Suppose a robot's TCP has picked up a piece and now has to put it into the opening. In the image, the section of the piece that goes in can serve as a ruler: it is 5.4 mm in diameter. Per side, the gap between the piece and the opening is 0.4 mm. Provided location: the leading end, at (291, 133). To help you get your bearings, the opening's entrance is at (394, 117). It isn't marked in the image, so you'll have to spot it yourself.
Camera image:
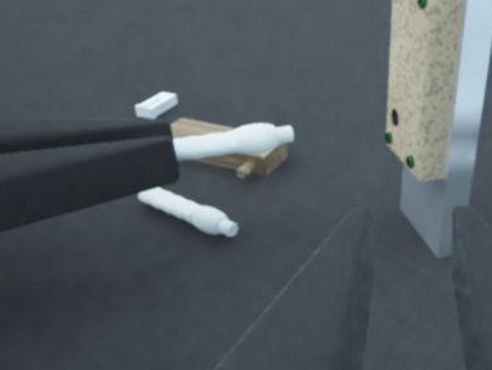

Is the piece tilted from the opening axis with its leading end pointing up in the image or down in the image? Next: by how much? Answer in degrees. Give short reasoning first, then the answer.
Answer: Leading end at (291, 133)
30 mm back along its center line: (198, 147)
If it were straight, that would be at (197, 144)
The difference has a component of 2.2 px down in the image
At about 3.19 px/mm, that's 2.2 / 3.19 = 0.7 mm
Its back end leans asin(0.7 / 30) = 1° that way, so its leading end points up in the image
Final answer: Up, 1°
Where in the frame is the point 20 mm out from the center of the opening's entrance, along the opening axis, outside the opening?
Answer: (342, 123)
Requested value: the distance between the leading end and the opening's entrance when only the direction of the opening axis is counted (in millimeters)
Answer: 37.9 mm
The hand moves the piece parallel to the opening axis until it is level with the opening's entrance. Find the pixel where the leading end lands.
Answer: (394, 121)
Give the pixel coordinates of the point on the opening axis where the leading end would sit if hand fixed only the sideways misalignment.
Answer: (291, 129)
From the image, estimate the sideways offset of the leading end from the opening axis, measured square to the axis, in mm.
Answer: 1.5 mm
